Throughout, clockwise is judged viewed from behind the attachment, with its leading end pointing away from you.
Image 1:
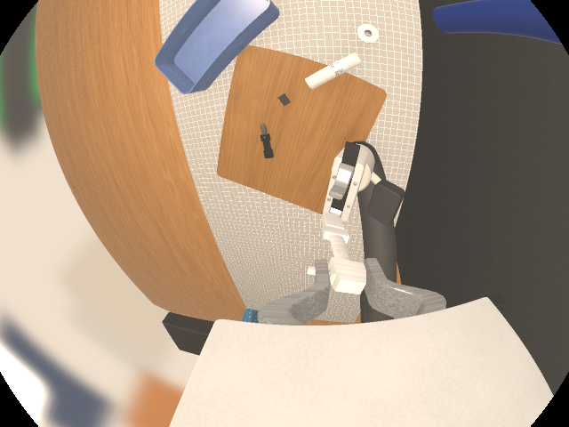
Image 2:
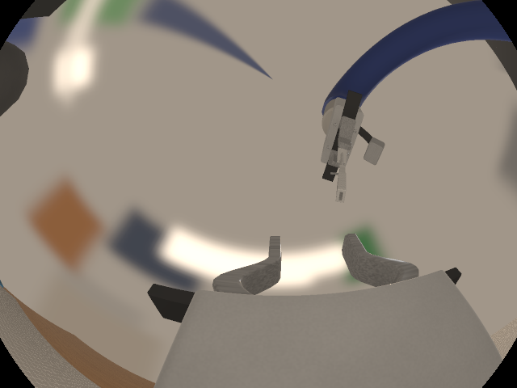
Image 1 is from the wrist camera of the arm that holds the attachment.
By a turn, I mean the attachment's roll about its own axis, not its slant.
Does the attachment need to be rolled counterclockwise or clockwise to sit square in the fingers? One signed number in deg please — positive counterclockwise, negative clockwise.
13.9
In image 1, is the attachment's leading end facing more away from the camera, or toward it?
Away
